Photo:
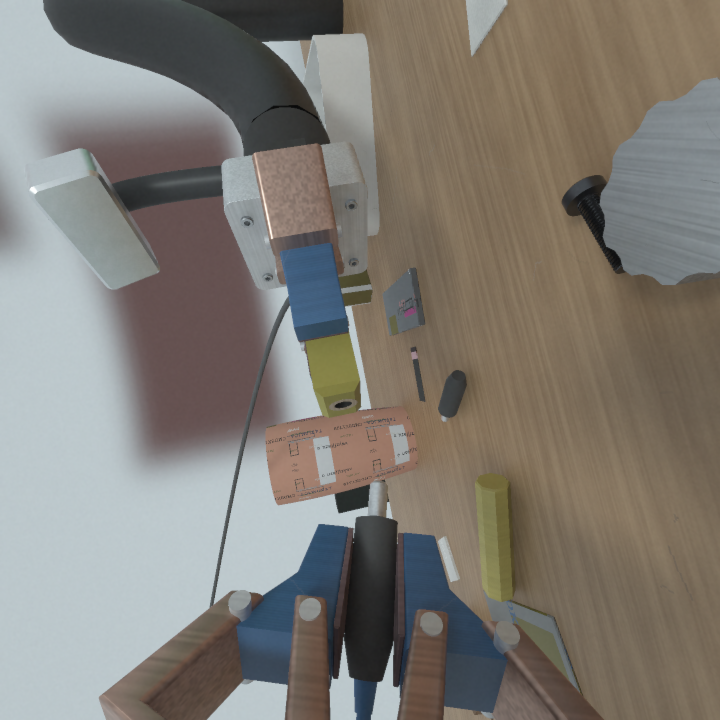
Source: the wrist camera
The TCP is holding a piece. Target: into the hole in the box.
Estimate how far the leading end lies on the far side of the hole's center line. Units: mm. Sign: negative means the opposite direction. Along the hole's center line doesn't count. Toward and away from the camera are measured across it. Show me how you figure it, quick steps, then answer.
Leading end at (379, 482), hole at (343, 404)
Gap along the axis ≈ 28.5 mm
Pushed straight in, it lands at (360, 397)
Its miss has a component of 3.5 px to the near side
Scale that way ≈ 1.0 px/mm
Offset = 3.5 / 1.0 = 3.5 mm
Answer: -3.5
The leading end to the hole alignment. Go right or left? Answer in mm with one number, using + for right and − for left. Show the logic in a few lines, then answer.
Leading end at (379, 482), hole at (343, 404)
Gap along the axis ≈ 28.5 mm
Pushed straight in, it lands at (360, 397)
Its miss has a component of 18.1 px right
Scale that way ≈ 2.9 px/mm
Offset = 18.1 / 2.9 = 6.2 mm
Answer: -6.2
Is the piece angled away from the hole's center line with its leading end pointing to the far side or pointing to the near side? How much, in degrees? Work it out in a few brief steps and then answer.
If it were straight, the piece would be seen about 82° from end-on
It's seen about 74° from end-on
Its tail end leans 82 - 74 = 8° to the near side, so its leading end points to the far side
Answer: 8° to the far side
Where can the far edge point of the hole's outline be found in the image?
(343, 407)
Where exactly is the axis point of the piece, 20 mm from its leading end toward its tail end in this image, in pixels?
(374, 555)
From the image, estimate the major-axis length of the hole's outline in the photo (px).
18
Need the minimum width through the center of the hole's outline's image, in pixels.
6
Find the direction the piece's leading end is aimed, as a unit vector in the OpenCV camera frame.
[0.10, -0.82, 0.56]
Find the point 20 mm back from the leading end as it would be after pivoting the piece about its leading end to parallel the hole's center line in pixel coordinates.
(395, 554)
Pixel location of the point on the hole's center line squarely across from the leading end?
(360, 488)
